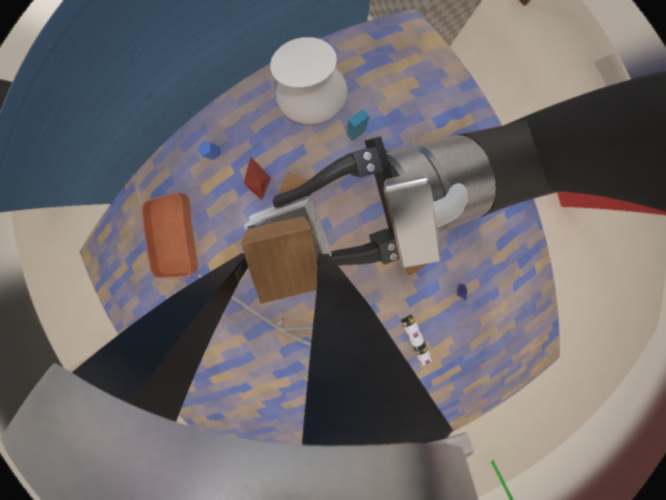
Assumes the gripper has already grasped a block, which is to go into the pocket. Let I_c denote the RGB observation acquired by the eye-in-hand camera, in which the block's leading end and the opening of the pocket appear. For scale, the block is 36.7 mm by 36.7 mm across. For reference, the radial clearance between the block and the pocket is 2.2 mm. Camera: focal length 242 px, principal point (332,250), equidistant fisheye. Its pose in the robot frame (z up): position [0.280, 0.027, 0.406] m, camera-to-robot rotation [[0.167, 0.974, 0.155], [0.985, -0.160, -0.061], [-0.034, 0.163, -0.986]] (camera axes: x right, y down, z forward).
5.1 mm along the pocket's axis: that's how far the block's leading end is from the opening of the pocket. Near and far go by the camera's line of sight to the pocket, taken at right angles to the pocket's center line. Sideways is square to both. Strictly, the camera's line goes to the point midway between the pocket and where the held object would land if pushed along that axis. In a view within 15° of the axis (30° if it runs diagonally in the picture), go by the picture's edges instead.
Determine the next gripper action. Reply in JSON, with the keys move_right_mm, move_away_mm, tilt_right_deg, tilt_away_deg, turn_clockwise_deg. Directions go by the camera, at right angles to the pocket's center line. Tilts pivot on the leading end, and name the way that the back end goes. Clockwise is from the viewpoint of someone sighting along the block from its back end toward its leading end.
{"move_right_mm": 2.0, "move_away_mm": -2.0, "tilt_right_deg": -11, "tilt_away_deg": 10, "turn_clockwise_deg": -9}

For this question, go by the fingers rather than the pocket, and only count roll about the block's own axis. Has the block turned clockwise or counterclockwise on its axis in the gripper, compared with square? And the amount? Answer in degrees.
counterclockwise, 9 degrees

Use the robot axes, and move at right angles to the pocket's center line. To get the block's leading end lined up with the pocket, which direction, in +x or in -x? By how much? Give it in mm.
-x, 0.4 mm

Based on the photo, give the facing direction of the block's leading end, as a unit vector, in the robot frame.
[-0.22, -0.26, -0.94]

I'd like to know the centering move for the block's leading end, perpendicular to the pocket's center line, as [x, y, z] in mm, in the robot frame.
[-0.4, 2.8, 0.1]
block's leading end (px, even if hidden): (280,249)
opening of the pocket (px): (286,245)
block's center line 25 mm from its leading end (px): (283,264)
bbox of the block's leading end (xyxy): [247, 217, 312, 279]
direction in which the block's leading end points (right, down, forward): [-0.26, -0.33, 0.91]
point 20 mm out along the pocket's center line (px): (280,258)
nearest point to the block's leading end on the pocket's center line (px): (284,248)
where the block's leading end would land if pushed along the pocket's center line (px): (282,246)
